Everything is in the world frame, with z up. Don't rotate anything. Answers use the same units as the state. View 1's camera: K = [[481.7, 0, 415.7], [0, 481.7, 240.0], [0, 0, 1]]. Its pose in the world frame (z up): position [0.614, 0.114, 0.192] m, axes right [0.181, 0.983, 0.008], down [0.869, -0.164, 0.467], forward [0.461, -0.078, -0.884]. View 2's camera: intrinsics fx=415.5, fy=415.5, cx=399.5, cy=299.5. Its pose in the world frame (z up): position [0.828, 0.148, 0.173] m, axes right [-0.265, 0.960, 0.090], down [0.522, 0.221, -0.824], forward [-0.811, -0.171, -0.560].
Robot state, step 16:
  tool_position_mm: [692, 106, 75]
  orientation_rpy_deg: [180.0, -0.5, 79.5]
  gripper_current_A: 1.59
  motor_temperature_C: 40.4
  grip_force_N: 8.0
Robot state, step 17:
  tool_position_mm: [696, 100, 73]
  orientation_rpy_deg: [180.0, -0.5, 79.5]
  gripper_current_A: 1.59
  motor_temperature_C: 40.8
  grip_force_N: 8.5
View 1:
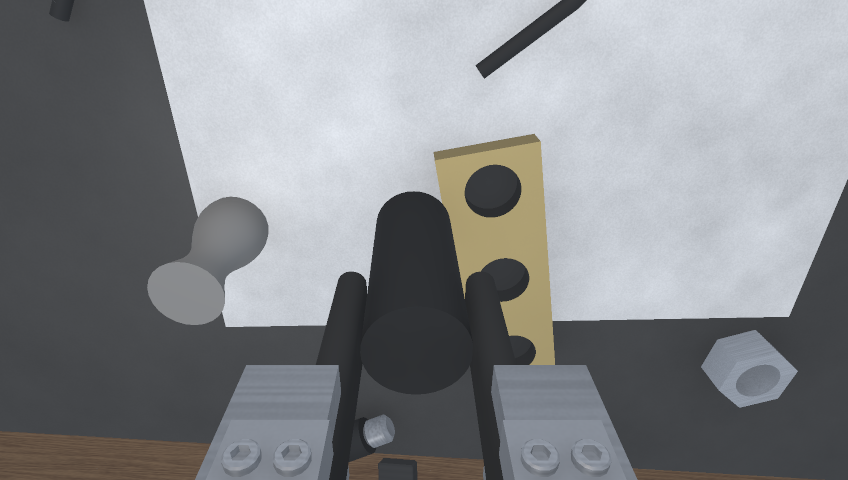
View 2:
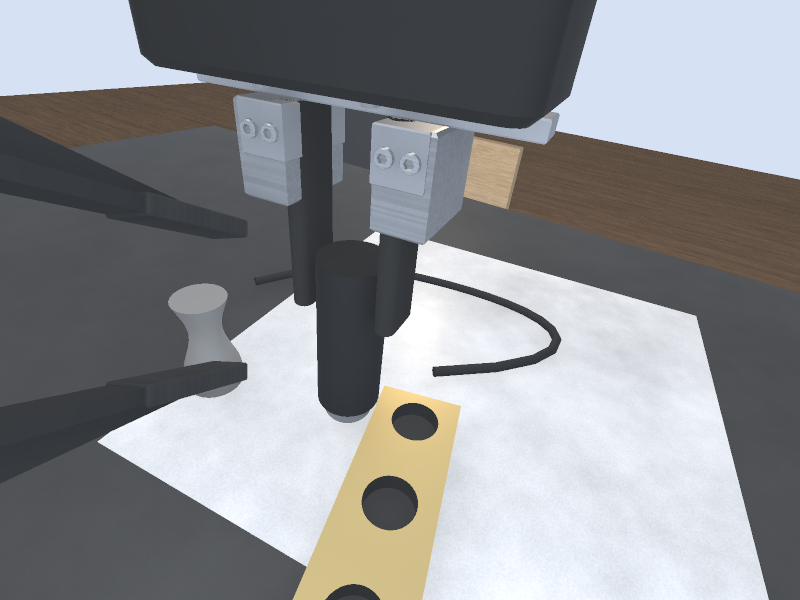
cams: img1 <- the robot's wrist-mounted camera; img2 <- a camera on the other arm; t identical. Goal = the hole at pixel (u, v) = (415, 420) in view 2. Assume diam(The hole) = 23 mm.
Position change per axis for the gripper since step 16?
[4, -6, -2]
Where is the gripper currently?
[696, 100, 73]
